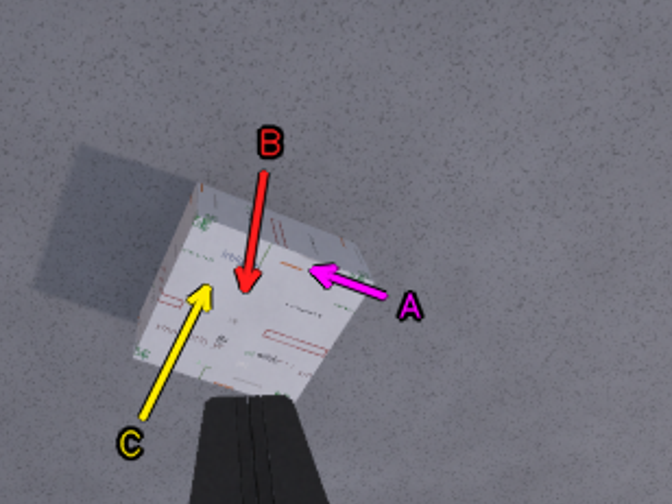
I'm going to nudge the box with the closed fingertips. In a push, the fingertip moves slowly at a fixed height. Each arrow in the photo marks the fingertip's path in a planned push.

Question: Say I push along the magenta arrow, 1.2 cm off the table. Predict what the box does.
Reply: It slides, and turns counterclockwise by about 15° (seen from above).
